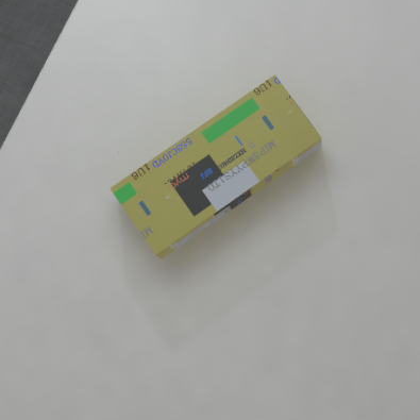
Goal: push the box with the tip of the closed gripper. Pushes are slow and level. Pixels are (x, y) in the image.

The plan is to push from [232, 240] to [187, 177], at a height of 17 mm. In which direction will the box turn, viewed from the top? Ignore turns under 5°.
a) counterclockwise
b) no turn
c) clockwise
c
